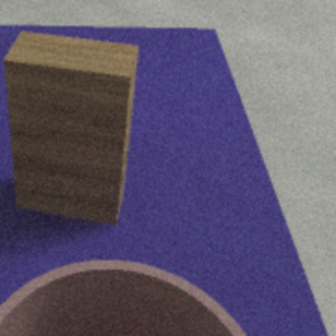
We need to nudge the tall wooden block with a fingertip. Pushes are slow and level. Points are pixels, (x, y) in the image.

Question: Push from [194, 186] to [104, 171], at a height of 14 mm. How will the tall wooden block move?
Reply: It slides, and turns counterclockwise by about 10° (seen from above).
